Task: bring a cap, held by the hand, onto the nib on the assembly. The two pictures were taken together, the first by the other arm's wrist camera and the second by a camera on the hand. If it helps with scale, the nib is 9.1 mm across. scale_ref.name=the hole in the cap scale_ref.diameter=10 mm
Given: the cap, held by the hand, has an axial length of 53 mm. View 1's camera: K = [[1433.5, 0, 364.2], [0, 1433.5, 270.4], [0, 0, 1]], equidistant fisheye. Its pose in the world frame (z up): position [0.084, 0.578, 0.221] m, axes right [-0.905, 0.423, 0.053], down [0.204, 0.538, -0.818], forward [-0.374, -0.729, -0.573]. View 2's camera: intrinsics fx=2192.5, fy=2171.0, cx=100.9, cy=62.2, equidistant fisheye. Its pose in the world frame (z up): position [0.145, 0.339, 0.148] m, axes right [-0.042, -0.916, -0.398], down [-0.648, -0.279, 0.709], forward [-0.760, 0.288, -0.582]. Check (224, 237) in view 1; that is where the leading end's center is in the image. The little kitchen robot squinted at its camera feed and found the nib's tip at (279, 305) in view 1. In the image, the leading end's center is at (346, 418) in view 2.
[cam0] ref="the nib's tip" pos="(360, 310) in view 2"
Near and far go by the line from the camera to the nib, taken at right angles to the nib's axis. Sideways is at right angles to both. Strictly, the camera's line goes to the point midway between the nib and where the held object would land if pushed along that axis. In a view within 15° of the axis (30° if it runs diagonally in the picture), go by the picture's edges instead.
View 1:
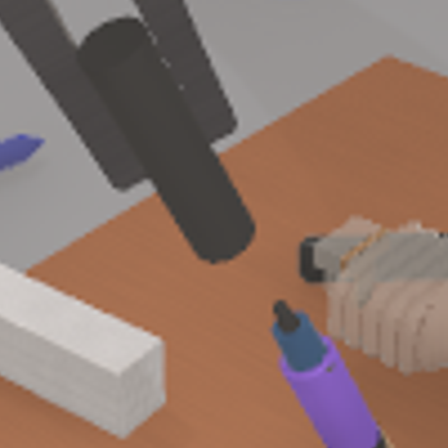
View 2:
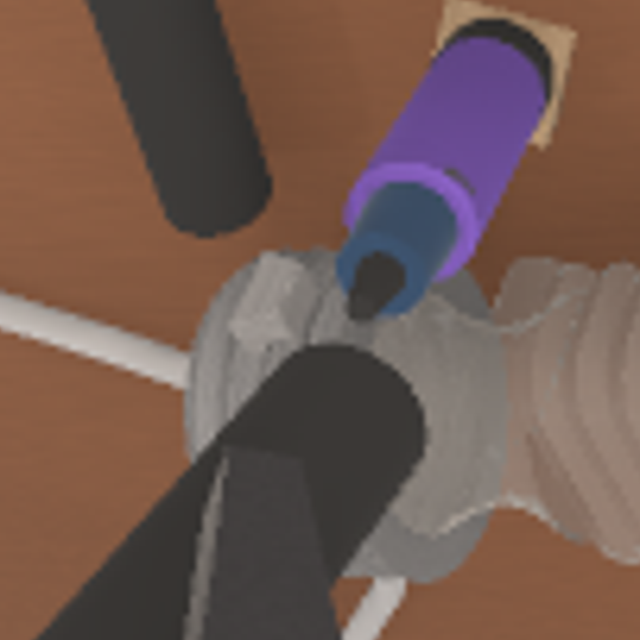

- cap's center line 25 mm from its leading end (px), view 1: (174, 152)
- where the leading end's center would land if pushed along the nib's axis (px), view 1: (260, 301)
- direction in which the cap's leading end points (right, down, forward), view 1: [0.30, 0.60, 0.74]
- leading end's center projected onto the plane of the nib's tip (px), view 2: (412, 298)
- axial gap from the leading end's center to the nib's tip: 19 mm
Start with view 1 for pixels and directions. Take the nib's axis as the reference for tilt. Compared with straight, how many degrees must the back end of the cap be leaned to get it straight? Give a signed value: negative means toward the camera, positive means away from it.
+5°
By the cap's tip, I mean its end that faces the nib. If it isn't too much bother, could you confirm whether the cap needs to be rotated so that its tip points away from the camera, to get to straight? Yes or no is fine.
No
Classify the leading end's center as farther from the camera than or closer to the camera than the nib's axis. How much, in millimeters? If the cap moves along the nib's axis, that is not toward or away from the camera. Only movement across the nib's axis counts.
4 mm farther
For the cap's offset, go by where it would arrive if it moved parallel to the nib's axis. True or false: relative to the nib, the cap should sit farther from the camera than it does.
False
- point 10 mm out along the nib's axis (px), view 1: (260, 272)
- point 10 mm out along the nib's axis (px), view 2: (325, 370)
